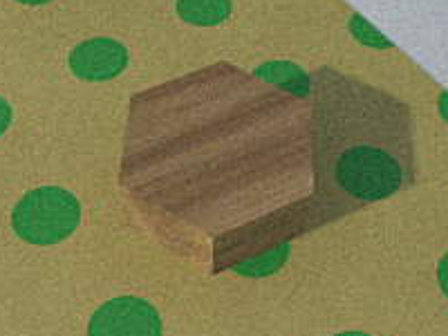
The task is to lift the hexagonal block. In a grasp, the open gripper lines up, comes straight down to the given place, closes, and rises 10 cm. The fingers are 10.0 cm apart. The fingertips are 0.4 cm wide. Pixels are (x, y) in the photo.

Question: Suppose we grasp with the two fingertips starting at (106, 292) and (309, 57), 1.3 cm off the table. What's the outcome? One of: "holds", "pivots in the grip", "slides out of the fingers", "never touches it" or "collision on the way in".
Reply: holds
